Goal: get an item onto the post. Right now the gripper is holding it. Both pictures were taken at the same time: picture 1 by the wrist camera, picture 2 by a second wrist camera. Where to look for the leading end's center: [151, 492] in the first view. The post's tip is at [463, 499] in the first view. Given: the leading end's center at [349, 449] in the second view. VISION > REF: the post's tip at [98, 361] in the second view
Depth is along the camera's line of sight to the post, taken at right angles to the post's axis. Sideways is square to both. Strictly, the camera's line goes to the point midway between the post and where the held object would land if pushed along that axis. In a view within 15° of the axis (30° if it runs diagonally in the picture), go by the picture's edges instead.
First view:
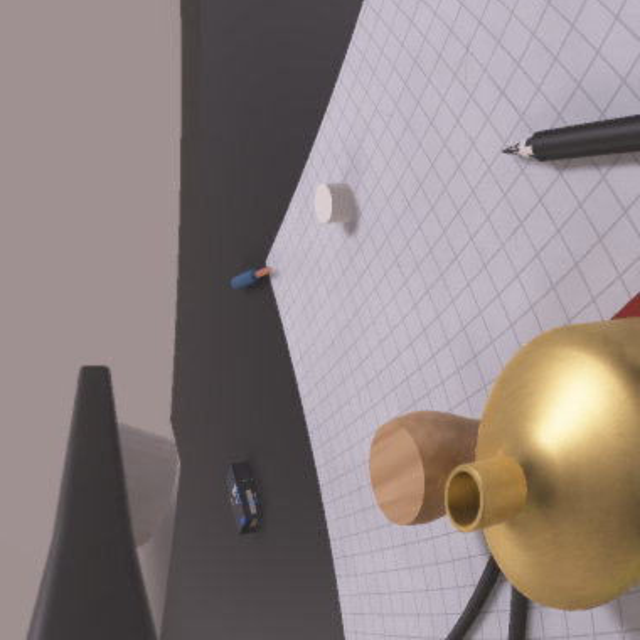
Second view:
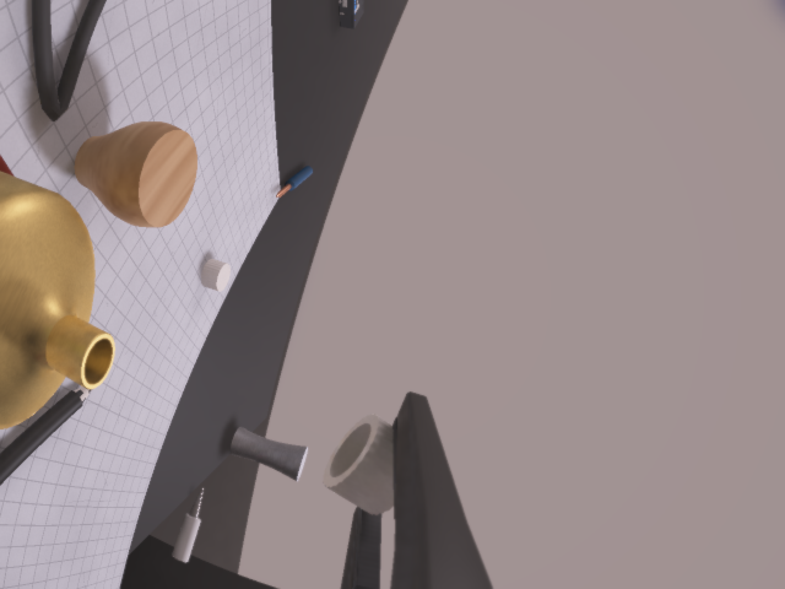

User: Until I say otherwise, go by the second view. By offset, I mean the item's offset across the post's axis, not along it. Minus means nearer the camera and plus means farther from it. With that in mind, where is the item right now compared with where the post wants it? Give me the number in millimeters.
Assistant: +7.6 mm
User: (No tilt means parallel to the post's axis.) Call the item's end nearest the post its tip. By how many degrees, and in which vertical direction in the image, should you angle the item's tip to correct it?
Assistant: 17.2° down
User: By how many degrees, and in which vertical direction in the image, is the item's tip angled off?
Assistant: 17.2° up
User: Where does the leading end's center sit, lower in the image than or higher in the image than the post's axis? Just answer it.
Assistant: higher
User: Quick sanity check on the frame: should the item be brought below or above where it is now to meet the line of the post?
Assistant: Below
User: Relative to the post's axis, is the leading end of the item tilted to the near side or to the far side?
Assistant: near side
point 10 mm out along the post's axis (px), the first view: [417, 508]
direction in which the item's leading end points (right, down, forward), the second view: [-0.75, -0.64, -0.16]
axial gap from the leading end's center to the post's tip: 55.1 mm
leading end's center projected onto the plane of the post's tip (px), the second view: [118, 358]
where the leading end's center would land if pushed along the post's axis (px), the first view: [447, 465]
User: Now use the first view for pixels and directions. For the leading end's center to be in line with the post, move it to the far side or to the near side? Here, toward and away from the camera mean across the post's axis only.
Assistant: near side
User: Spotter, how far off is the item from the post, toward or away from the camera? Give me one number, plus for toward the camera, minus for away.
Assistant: -4.0 mm
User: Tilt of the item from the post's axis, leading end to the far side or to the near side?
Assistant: far side
